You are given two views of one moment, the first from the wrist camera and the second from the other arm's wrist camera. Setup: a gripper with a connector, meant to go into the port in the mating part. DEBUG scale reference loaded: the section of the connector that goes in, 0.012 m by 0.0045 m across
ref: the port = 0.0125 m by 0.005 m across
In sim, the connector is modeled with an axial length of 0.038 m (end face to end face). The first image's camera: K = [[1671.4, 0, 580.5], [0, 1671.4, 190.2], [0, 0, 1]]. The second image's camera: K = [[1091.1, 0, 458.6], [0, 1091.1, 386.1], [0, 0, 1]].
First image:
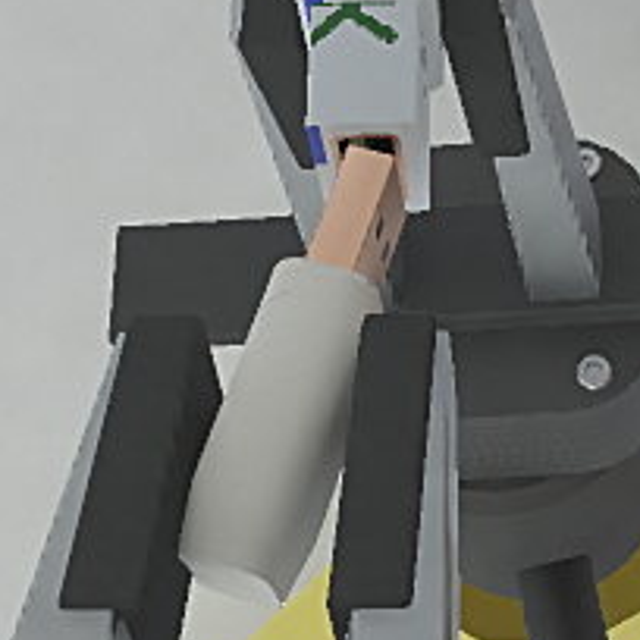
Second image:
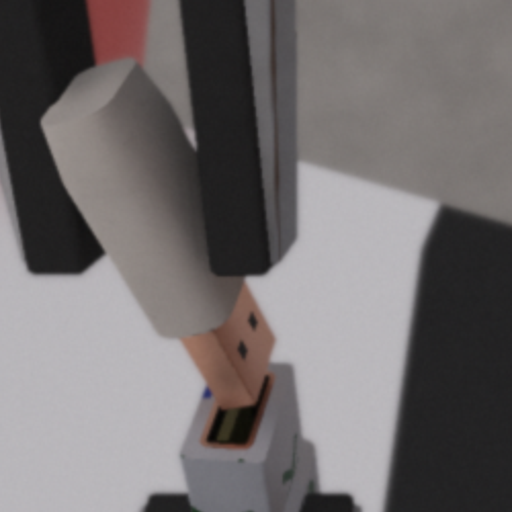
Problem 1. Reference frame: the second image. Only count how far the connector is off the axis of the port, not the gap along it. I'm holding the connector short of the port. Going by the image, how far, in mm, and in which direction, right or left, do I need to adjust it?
2.0 mm, left
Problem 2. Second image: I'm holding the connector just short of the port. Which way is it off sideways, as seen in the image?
Right.
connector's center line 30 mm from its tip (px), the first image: [265, 487]
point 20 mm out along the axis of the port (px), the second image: [214, 271]
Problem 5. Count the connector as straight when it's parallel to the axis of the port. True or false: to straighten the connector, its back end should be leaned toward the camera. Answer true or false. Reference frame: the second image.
true
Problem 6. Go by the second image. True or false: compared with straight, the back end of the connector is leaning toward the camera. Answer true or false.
false
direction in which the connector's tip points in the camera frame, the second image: [0.30, 0.73, 0.62]
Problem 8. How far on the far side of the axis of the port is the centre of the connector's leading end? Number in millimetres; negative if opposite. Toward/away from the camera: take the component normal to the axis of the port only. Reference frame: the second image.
2.6
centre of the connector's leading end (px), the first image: [378, 180]
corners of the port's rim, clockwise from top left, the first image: [336, 138], [392, 137], [402, 199], [350, 201]
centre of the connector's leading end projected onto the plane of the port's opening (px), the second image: [253, 391]
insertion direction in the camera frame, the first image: [-0.04, -0.89, 0.46]
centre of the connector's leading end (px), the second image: [250, 374]
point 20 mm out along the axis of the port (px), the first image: [367, 370]
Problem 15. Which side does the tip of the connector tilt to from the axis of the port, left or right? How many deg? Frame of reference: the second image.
right, 16.7°
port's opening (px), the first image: [370, 170]
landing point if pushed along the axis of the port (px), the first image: [379, 154]
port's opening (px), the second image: [238, 408]
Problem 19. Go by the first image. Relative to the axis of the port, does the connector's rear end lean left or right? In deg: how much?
left, 17.4°
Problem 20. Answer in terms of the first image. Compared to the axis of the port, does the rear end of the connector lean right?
no
